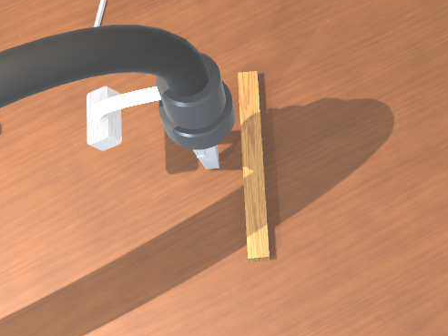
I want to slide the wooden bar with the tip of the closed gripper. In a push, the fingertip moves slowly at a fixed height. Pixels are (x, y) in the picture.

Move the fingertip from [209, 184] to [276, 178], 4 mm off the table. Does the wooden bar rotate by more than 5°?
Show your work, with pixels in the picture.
In the picture, it goes mostly right.
The center of mass is at [253, 163].
The push's line passes below the center of mass.
Pushing right, below the center of mass, turns it counterclockwise.
Answer: Yes
